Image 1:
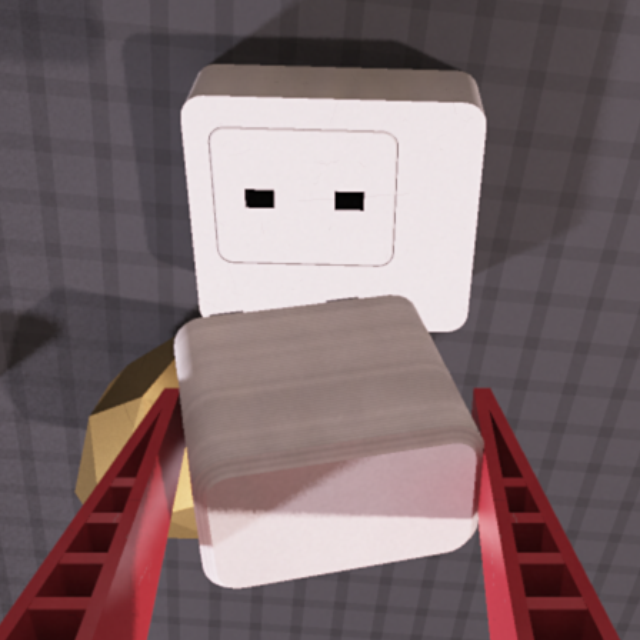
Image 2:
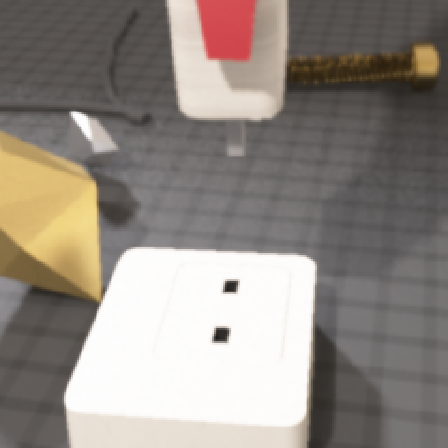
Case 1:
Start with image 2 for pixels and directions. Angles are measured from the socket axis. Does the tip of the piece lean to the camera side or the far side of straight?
It leans to the far side, by 13°.
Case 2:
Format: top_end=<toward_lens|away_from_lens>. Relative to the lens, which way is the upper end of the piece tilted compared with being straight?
top_end=toward_lens
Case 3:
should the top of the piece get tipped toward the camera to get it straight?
no
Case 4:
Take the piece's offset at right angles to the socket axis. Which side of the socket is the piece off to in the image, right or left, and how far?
Right, 5.9 mm
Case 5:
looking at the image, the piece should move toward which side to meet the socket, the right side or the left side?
the left side
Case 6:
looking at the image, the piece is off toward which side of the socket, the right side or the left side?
the right side
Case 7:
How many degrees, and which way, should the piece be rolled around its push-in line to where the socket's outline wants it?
2° clockwise.
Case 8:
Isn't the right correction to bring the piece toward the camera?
No
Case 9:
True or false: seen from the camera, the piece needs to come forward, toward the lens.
False
